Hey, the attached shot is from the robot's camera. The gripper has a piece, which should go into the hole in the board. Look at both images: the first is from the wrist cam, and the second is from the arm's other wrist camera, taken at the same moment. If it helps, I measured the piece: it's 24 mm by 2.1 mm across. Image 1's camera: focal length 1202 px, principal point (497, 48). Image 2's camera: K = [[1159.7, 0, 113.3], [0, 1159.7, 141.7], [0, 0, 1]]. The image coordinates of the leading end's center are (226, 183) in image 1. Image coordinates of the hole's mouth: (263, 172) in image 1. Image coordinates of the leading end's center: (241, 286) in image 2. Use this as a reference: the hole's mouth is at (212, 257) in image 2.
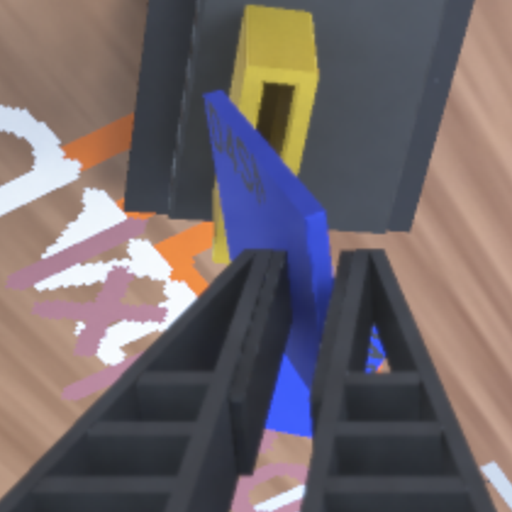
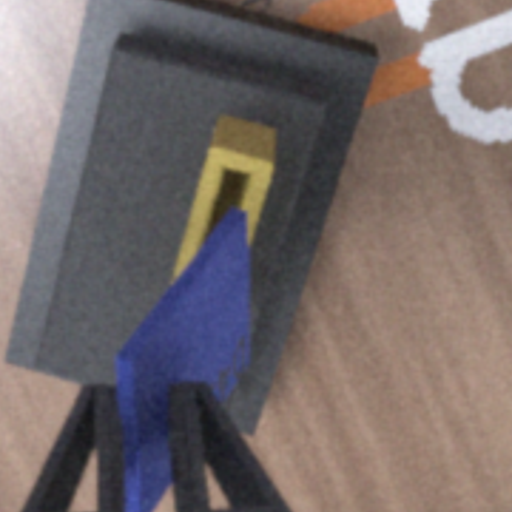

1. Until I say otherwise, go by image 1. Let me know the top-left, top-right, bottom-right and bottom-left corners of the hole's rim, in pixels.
(264, 84), (295, 87), (262, 252), (233, 250)
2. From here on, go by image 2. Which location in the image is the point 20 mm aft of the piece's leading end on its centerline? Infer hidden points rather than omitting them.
(176, 380)
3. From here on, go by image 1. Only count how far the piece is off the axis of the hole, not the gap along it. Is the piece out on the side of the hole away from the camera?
No
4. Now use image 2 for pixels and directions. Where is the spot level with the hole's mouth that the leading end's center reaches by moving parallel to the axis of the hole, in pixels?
(243, 273)
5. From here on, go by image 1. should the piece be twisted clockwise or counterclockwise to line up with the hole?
clockwise
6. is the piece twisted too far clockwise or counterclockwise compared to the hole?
counterclockwise
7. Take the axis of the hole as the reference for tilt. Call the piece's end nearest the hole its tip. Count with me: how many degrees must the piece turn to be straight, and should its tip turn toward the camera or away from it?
12 degrees, toward the camera.
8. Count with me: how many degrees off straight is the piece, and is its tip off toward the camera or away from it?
12 degrees, away from the camera.
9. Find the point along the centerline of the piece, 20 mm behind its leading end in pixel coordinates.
(285, 263)
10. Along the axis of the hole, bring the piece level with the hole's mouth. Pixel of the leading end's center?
(226, 162)
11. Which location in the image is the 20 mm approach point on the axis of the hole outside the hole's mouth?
(267, 286)
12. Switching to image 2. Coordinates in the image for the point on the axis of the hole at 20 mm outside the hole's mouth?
(198, 328)
